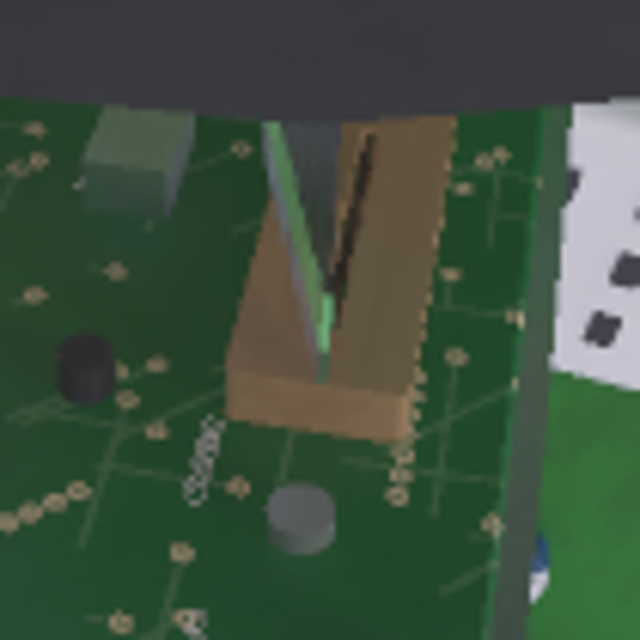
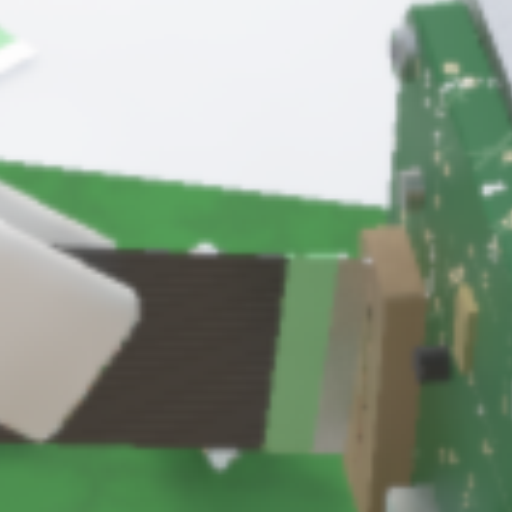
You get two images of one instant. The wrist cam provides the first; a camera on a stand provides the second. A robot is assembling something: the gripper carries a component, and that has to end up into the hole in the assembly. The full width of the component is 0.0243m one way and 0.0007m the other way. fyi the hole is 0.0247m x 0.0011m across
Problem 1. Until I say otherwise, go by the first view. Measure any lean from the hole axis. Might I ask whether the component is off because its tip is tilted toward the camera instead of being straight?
No

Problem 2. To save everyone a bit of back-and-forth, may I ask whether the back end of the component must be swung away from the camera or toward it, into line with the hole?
Away

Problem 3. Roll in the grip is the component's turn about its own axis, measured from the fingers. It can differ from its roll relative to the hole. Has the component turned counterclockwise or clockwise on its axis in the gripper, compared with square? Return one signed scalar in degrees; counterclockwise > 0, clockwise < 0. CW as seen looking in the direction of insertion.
+11

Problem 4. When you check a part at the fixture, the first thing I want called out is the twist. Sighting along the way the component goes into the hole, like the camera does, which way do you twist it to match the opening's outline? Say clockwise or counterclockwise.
clockwise

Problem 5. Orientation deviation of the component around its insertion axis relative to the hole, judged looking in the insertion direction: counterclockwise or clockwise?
counterclockwise

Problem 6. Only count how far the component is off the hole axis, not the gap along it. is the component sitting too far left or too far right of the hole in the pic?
too far left

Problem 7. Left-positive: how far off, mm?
4 mm

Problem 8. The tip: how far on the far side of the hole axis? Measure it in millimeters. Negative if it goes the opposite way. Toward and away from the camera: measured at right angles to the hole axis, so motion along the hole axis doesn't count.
-7

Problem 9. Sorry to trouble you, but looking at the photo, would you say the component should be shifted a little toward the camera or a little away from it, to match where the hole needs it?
away
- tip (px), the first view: (292, 257)
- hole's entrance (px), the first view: (351, 222)
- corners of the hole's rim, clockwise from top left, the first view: (365, 130), (378, 132), (336, 326), (322, 324)
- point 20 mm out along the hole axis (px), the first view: (369, 13)
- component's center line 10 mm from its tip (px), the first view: (295, 168)
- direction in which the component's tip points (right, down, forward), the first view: [-0.03, 0.72, 0.70]
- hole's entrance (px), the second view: (363, 384)
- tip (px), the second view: (357, 357)
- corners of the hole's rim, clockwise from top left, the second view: (369, 301), (371, 307), (358, 464), (356, 458)
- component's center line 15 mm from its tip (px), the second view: (234, 352)
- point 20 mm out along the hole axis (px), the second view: (200, 399)
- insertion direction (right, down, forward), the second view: [0.99, -0.09, 0.11]
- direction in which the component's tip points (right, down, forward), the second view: [0.98, 0.03, 0.21]
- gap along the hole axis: 2 mm
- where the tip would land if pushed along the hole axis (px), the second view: (373, 355)
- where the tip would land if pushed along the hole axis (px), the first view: (291, 277)
